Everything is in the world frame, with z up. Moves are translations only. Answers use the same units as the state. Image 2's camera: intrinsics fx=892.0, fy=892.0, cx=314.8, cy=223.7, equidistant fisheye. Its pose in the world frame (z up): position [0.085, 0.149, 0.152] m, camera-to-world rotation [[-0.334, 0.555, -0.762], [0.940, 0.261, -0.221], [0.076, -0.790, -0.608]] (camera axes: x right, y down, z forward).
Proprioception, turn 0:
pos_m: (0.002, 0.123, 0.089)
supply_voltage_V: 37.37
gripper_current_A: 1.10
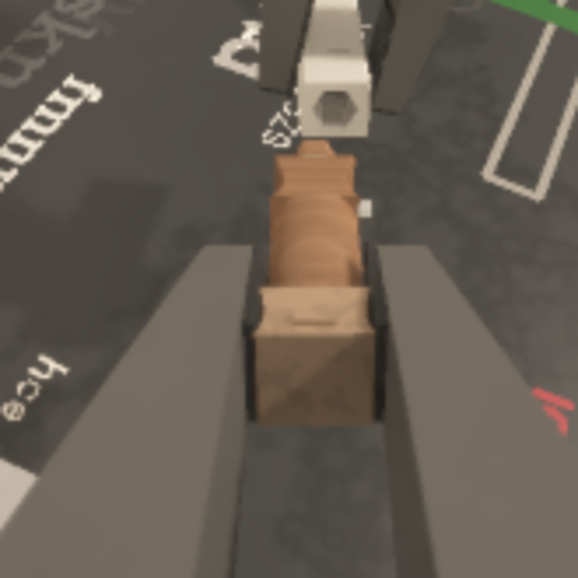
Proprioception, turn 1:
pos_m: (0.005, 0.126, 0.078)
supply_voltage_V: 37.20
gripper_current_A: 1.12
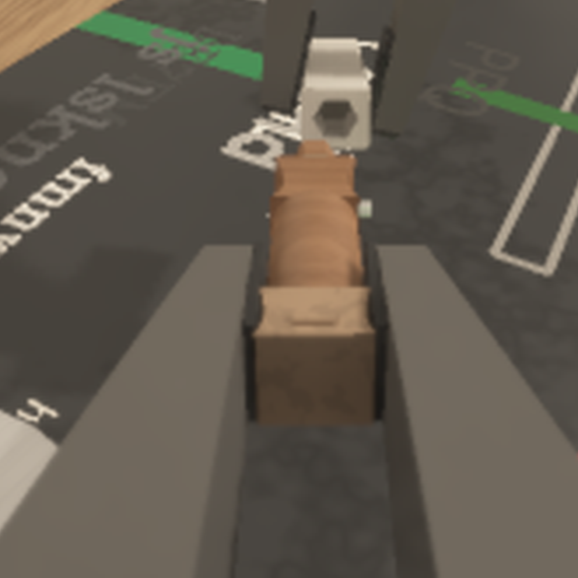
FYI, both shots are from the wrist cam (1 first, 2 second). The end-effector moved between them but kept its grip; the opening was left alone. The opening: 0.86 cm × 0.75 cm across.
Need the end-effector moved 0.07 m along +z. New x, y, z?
(0.005, 0.126, 0.148)
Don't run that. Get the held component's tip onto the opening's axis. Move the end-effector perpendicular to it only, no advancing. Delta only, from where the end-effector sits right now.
(-0.002, 0.003, 0.005)
